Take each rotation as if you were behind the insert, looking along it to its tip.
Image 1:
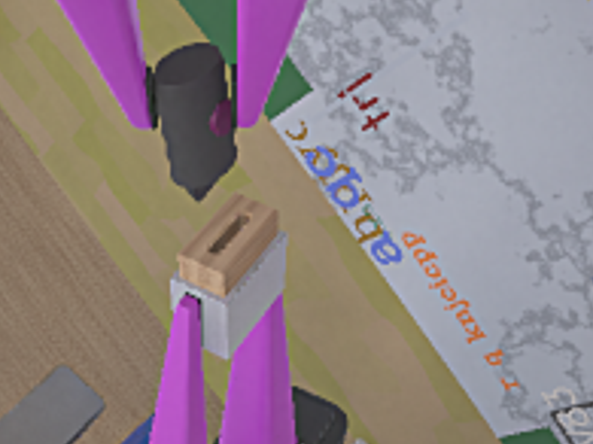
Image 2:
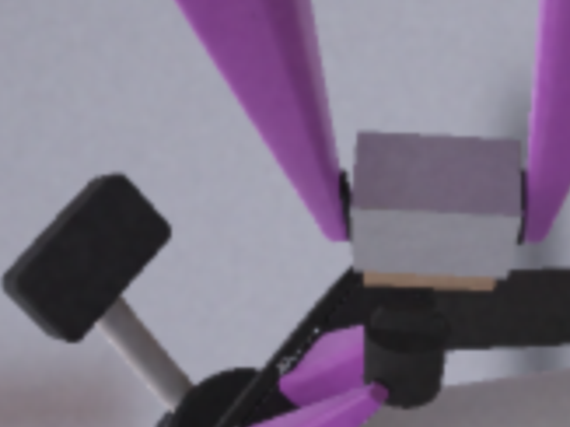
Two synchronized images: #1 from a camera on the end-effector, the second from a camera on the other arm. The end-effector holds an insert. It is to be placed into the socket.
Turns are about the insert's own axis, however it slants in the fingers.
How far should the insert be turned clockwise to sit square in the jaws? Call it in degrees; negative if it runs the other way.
-28
